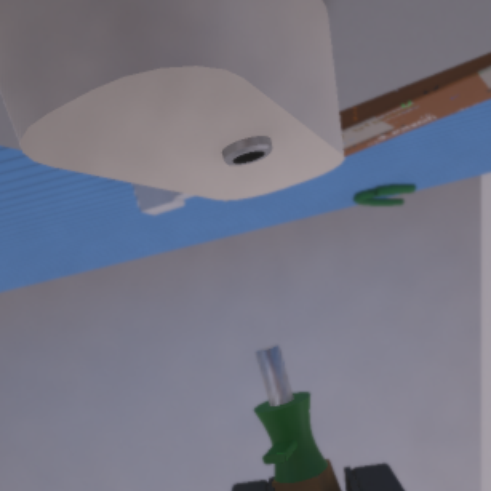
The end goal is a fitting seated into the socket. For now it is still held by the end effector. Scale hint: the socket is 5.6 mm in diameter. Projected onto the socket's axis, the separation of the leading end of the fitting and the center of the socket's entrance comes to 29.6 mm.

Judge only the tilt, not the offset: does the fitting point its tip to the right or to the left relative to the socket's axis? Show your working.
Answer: Tip at (267, 348)
20 mm back along its center line: (294, 446)
If it were straight, that would be at (288, 447)
The difference has a component of 6.2 px to the right
At about 4.76 px/mm, that's 6.2 / 4.76 = 1.3 mm
Its rear end leans asin(1.3 / 20) = 4° that way, so its tip points to the left
Answer: left
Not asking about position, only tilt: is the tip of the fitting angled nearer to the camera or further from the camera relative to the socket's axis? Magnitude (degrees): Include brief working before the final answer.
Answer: If it were straight, the fitting would be seen about 95° from end-on
It's seen about 95° from end-on
Its rear end leans 95 - 95 = 0°
Answer: 0°
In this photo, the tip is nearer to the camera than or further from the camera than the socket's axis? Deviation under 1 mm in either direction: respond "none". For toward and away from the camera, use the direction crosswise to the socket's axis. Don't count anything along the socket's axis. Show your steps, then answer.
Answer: Tip at (267, 348), socket at (248, 157)
Gap along the axis ≈ 29.6 mm
Pushed straight in, it lands at (226, 154)
Its miss has a component of 8.5 px nearer to the camera
Scale that way ≈ 1.75 px/mm
Offset = 8.5 / 1.75 = 4.9 mm
Answer: nearer
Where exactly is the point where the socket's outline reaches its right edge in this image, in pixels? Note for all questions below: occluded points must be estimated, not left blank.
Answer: (264, 153)
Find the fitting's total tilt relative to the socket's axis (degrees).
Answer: 4°
